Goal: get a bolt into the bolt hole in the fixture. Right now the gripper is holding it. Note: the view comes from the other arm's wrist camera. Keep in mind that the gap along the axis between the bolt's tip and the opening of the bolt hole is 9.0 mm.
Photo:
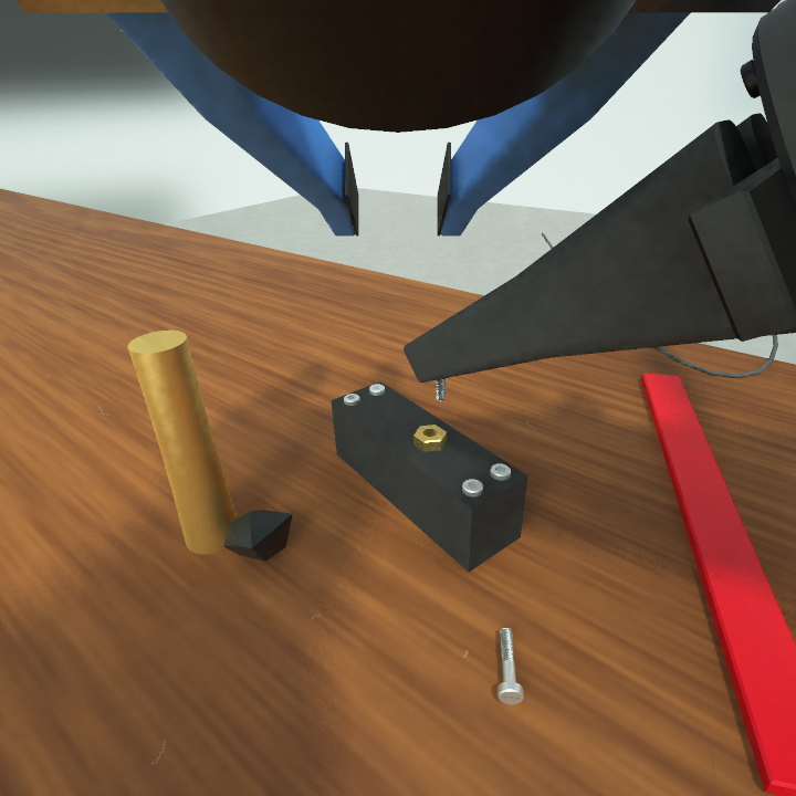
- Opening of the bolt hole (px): [430, 432]
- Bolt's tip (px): [440, 398]
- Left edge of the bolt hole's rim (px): [423, 432]
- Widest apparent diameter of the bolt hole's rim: 14 px
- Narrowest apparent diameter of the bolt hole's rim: 8 px
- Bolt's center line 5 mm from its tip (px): [440, 384]
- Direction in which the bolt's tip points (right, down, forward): [0.04, 0.85, 0.53]
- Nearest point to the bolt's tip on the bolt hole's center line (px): [430, 407]
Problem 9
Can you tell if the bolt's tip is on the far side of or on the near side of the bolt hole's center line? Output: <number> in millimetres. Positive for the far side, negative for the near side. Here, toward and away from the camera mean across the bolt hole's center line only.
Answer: 5.6
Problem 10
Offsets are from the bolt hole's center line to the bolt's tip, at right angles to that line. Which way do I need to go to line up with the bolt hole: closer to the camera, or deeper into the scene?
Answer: Closer to the camera.
